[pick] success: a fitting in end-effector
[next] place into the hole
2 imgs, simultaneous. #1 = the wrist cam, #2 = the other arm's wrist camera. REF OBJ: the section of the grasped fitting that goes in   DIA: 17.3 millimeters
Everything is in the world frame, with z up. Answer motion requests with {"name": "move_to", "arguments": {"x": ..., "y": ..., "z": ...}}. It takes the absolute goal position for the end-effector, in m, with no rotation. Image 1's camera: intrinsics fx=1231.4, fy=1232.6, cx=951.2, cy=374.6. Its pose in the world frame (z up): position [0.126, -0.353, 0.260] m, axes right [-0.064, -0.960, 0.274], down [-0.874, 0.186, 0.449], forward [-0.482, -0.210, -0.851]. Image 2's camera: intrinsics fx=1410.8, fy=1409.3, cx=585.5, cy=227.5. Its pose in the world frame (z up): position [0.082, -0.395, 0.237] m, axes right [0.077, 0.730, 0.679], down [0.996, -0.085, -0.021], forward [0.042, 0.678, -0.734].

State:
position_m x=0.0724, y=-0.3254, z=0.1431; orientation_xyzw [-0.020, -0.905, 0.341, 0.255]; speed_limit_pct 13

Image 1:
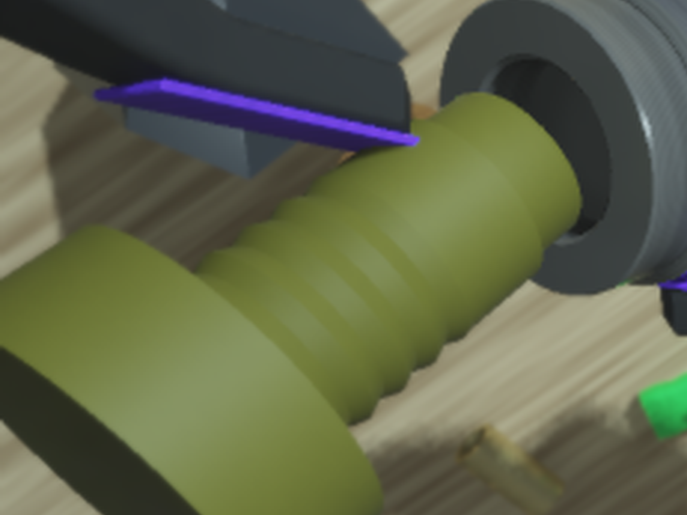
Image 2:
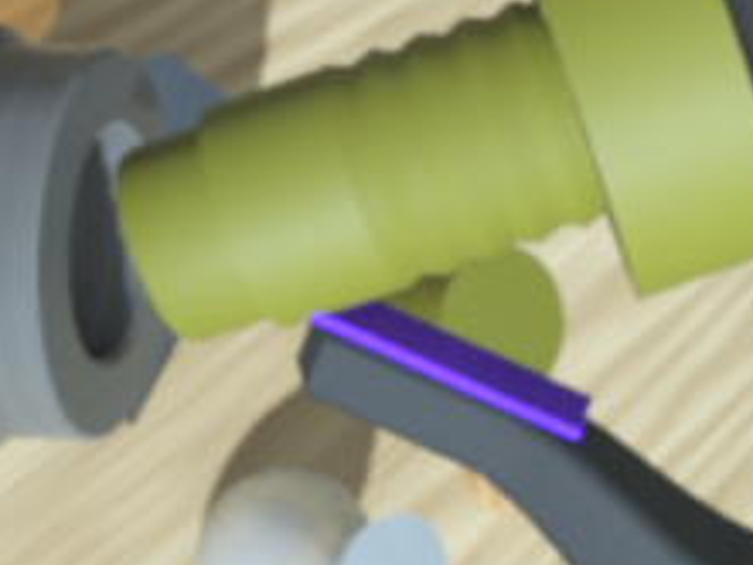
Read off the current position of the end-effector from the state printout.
x=0.0724, y=-0.3254, z=0.1431
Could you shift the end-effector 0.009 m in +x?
{"name": "move_to", "arguments": {"x": 0.0814, "y": -0.3254, "z": 0.1431}}
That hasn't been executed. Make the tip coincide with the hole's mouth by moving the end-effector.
{"name": "move_to", "arguments": {"x": 0.0718, "y": -0.3274, "z": 0.1390}}
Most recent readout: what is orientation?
[-0.020, -0.905, 0.341, 0.255]
